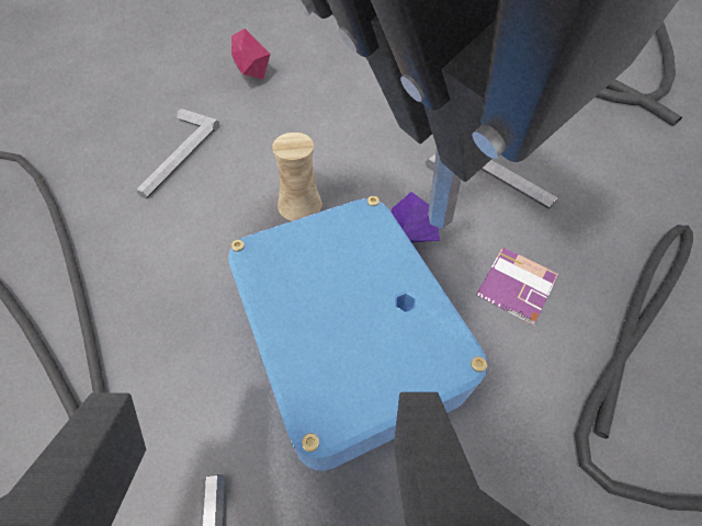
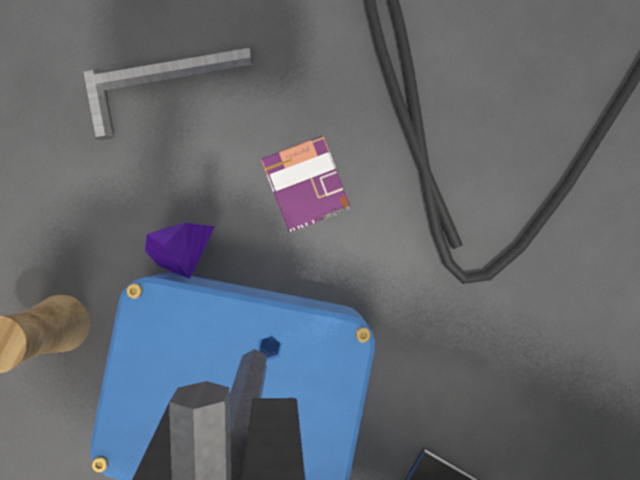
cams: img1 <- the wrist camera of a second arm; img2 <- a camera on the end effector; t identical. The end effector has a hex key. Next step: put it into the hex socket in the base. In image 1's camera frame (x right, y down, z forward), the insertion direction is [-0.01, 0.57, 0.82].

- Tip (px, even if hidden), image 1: (440, 219)
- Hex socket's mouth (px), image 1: (406, 301)
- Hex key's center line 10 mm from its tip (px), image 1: (443, 198)
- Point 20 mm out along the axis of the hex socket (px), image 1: (414, 272)
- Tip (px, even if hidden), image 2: (254, 361)
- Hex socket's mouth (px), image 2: (269, 347)
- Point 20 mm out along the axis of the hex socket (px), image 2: (264, 361)
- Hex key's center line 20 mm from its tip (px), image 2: (245, 397)
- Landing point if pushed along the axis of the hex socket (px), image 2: (268, 330)
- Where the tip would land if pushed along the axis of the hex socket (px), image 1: (417, 292)
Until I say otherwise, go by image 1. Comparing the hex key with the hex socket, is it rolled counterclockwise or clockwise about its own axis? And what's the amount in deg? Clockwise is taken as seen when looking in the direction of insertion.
11 deg counterclockwise
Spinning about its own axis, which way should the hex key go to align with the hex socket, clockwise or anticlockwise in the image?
It should go clockwise.
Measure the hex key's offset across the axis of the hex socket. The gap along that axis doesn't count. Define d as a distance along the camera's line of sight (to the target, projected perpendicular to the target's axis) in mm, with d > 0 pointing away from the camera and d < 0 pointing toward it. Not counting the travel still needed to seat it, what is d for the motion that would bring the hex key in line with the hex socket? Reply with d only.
-5
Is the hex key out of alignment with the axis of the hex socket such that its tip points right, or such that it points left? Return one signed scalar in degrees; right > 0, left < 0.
4
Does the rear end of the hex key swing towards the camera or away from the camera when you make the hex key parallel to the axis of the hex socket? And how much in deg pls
7 deg away
